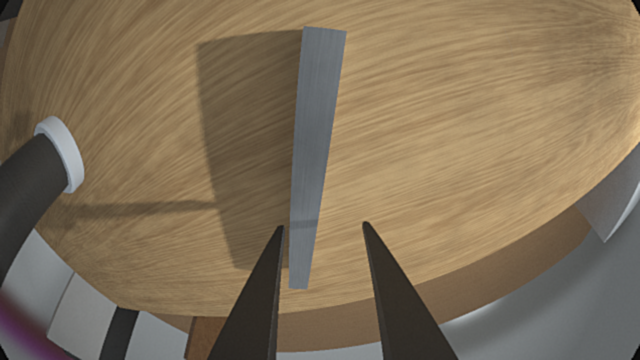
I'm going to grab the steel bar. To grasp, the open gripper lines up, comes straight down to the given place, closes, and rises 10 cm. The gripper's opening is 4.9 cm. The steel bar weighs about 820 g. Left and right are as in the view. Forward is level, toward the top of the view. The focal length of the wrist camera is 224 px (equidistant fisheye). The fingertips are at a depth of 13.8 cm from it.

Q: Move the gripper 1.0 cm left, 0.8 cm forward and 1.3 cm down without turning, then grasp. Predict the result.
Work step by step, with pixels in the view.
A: Open fingertips: (270, 204) and (345, 201)
Their height above the table: 1.9 cm
Way in: clear.
The fingers overlap it by 0.9 cm from their tips.
Width at the pads: 1.9 cm
Once gripped, the pads press on it about 10° from head-on.
Weight: about 820 g
Center of mass: (305, 200), 0.2 cm horizontally from the middle of where it's gripped
The pads can hold that.
Answer: It's held firmly, and lifts cleanly.
